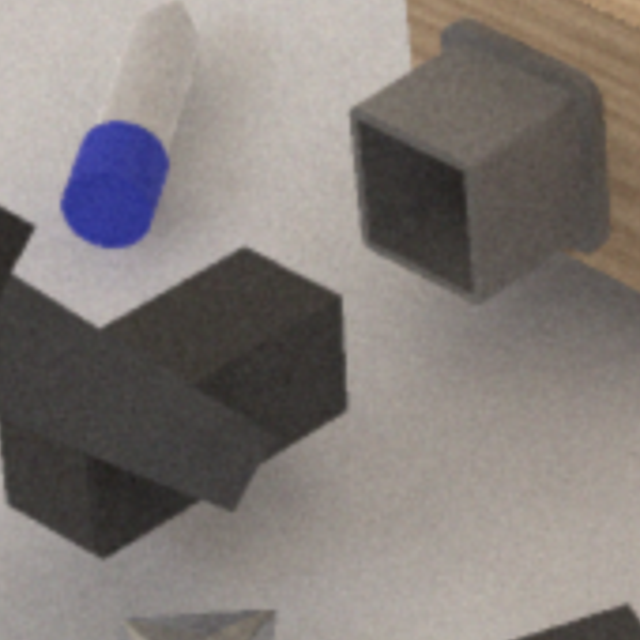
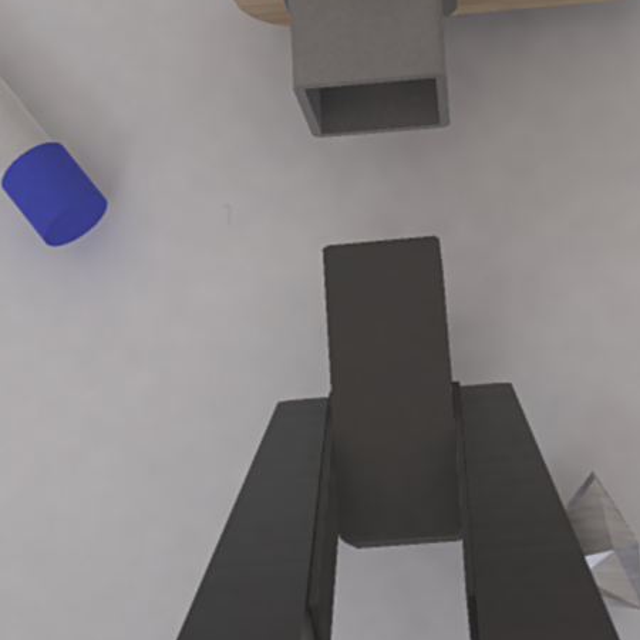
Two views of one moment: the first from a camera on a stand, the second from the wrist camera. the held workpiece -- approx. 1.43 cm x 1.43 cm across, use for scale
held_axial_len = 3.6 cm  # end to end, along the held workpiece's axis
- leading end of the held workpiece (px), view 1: [300, 326]
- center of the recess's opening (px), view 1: [416, 206]
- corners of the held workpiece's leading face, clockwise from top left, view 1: [252, 250], [342, 296], [347, 401], [259, 355]
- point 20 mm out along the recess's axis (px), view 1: [281, 294]
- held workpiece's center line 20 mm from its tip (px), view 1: [162, 407]
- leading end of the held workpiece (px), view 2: [385, 256]
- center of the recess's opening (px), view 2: [375, 107]
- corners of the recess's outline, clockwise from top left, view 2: [303, 88], [436, 77], [440, 124], [321, 134]
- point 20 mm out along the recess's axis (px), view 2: [384, 264]
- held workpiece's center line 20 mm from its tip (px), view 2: [396, 410]
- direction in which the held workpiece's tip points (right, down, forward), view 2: [-0.07, -0.98, 0.20]
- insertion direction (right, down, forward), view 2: [-0.06, -0.99, 0.13]
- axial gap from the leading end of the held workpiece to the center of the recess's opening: 17.7 mm
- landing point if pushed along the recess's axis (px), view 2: [377, 123]
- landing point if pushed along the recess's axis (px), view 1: [418, 249]
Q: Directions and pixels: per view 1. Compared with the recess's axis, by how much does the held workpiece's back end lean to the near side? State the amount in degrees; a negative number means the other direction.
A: 3
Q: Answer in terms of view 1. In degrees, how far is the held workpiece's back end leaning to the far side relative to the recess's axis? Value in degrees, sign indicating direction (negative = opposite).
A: -3
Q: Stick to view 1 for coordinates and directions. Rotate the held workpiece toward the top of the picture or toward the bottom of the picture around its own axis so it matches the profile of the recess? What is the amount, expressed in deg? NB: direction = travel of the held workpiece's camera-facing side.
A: 0°
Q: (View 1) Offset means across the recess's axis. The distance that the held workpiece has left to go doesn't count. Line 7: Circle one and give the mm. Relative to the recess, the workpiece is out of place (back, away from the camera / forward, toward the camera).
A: Back, away from the camera, 4.0 mm
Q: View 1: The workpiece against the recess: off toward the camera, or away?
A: away
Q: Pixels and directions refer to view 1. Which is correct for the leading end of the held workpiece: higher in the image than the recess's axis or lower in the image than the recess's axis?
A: lower
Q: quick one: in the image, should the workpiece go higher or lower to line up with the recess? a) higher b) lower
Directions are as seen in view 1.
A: a
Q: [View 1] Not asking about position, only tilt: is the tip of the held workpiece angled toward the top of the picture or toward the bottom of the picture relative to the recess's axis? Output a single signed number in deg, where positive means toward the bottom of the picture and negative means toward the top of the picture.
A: 2
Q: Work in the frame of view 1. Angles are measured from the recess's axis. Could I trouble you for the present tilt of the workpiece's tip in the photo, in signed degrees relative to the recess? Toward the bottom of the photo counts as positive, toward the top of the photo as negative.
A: +2°
